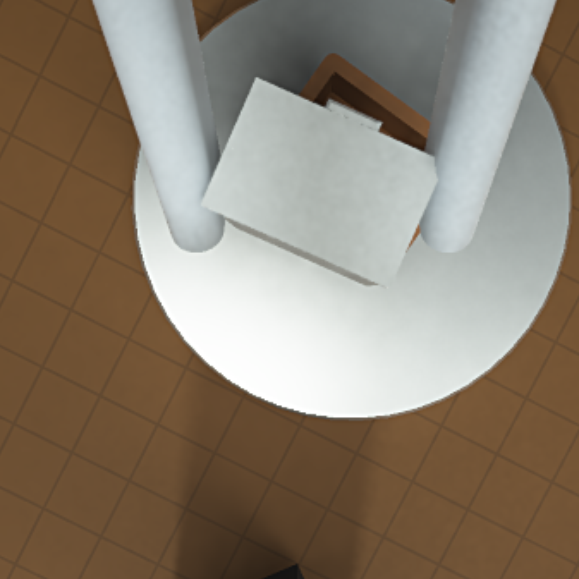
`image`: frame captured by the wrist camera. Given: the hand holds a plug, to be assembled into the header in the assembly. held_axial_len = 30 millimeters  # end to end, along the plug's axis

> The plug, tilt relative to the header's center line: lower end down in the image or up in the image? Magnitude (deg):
Down, 1 degree

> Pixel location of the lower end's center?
(321, 212)

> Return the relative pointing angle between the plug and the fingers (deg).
27 degrees

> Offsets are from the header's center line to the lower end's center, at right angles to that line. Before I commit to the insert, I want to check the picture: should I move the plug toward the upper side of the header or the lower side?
Move it toward the upper side in the picture.

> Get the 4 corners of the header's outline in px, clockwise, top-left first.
(334, 71), (454, 158), (394, 242), (274, 156)

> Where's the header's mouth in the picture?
(364, 157)

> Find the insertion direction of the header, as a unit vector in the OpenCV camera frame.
[-0.02, -0.05, 1.00]

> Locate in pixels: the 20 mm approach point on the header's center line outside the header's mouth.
(378, 131)

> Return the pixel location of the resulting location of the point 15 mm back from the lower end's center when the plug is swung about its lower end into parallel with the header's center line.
(325, 201)

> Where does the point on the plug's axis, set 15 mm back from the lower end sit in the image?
(322, 199)

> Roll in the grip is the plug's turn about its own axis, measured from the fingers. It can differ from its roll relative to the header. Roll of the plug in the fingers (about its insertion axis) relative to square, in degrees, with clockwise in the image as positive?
24°

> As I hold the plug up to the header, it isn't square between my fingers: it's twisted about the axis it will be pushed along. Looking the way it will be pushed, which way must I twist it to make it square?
Counterclockwise

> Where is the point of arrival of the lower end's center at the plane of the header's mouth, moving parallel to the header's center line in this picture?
(321, 212)

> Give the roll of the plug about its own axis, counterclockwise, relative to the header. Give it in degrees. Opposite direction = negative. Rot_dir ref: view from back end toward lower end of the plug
11

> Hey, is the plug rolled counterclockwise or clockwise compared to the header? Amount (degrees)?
Counterclockwise, 11 degrees

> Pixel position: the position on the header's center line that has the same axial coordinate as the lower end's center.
(364, 157)

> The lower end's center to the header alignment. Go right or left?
Right

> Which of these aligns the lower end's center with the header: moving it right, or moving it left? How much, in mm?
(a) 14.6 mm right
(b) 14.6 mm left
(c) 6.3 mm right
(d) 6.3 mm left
c
